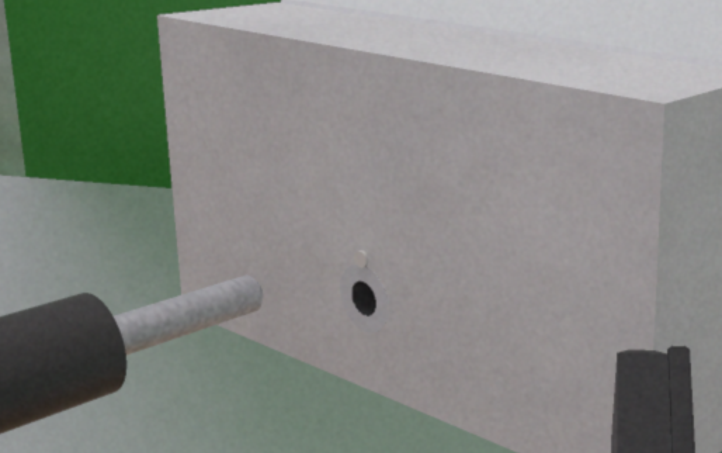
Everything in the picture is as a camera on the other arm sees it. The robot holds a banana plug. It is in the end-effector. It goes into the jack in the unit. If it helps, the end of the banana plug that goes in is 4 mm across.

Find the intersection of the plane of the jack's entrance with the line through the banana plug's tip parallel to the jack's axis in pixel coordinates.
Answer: [355, 258]
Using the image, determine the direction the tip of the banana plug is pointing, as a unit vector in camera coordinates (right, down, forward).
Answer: [0.61, -0.21, 0.76]
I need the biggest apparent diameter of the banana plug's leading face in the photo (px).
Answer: 26 px
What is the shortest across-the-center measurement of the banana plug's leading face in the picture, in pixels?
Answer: 15 px
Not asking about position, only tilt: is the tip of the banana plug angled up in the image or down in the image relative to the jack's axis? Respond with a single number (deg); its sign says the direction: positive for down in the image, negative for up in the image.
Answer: 1
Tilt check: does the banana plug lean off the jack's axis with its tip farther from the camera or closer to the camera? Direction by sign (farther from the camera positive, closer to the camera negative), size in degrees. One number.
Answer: 0
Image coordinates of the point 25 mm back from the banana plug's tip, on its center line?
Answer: [24, 366]
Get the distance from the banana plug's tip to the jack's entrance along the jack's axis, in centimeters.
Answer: 1.41 cm
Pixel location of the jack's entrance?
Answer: [364, 298]
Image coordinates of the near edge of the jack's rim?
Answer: [375, 294]
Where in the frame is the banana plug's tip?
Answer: [255, 291]
